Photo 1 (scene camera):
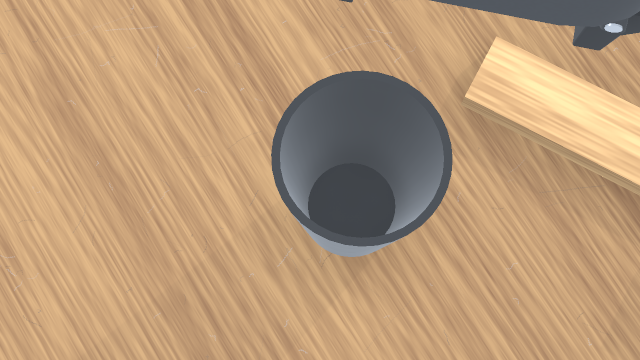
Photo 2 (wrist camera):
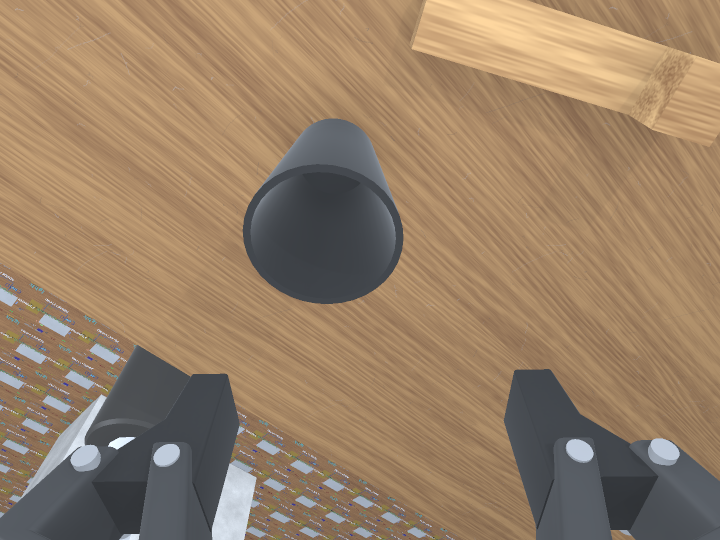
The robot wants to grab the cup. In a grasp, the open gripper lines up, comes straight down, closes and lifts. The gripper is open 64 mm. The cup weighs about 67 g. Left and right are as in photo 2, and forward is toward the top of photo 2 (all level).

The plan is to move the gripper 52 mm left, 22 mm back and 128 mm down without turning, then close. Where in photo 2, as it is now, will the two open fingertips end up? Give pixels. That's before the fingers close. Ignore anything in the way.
(190, 224) and (323, 222)

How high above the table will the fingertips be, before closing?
89 mm

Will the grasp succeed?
Yes.
